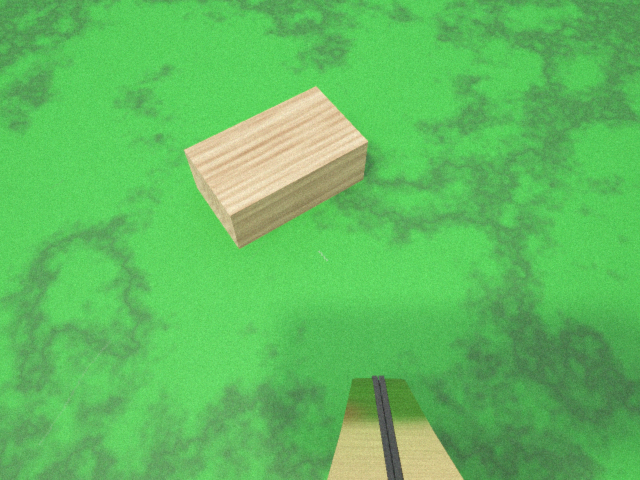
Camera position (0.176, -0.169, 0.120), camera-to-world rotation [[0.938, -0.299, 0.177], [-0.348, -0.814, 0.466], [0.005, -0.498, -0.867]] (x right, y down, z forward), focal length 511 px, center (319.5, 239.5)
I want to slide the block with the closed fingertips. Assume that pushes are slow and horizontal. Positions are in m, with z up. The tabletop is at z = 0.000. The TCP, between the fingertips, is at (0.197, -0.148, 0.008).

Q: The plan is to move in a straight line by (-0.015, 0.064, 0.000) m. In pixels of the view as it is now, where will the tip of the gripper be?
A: (230, 186)

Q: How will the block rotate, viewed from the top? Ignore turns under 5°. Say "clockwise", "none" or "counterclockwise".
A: clockwise
